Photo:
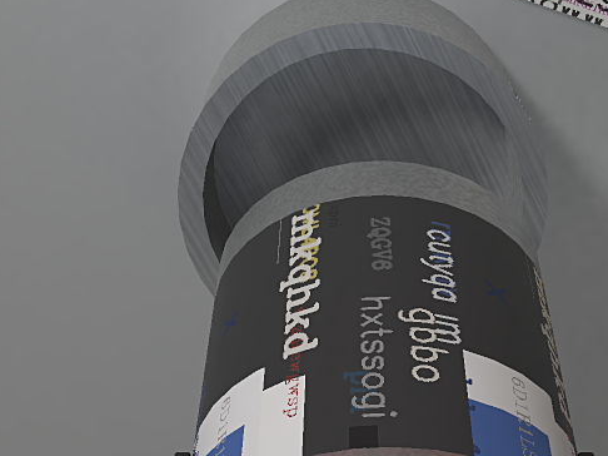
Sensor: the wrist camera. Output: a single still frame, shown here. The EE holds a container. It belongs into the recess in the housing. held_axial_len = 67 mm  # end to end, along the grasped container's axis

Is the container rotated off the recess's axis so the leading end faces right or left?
Right
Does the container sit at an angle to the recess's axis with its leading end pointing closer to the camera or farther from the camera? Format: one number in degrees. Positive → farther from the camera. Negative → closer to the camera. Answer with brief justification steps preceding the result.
If it were straight, the container would be seen about 27° from end-on
It's seen about 46° from end-on
Its rear end leans 46 - 27 = 19° farther from the camera, so its leading end points closer to the camera
=> -19
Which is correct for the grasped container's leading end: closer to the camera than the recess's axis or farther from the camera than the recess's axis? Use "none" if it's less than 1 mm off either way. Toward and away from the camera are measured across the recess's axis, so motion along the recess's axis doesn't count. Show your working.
Leading end at (378, 275), recess at (362, 203)
Gap along the axis ≈ 8.2 mm
Pushed straight in, it lands at (376, 254)
Its miss has a component of 52.3 px farther from the camera
Scale that way ≈ 5.19 px/mm
Offset = 52.3 / 5.19 = 10.1 mm
=> Farther
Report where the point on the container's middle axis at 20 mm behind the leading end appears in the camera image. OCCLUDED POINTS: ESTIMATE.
(381, 369)
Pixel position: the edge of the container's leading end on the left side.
(233, 281)
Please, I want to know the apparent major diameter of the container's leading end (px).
293
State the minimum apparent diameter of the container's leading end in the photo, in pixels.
208
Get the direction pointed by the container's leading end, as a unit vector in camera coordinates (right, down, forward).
[0.01, -0.58, 0.81]
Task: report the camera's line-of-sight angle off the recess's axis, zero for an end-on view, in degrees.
23
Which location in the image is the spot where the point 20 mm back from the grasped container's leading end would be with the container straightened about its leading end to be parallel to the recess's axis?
(383, 335)
